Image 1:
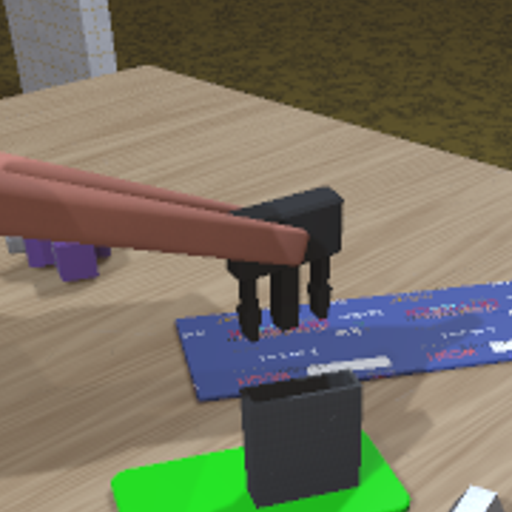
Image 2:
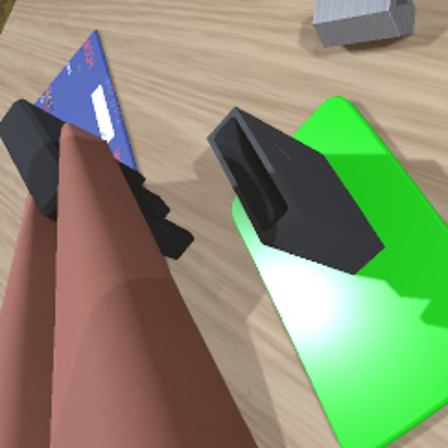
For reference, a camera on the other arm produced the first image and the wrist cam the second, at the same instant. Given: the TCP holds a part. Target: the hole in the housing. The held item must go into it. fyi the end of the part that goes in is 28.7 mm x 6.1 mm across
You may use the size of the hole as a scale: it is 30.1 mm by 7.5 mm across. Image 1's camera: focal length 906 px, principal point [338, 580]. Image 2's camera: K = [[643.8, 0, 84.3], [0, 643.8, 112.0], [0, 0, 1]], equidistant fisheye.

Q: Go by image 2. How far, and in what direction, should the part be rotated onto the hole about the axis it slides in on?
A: 13.4 degrees clockwise
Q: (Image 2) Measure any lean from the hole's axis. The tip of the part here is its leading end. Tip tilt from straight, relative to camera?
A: 3.8° away from the camera.
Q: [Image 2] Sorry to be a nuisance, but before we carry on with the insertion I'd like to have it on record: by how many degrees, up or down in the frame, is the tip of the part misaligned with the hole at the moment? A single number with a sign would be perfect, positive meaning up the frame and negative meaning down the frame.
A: -5.2°
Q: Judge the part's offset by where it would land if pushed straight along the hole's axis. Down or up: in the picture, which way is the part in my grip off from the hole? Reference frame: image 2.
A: down
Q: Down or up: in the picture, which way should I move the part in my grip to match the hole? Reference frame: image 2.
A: up
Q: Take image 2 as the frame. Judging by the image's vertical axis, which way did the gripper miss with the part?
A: Down
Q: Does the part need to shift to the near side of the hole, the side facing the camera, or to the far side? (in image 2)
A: near
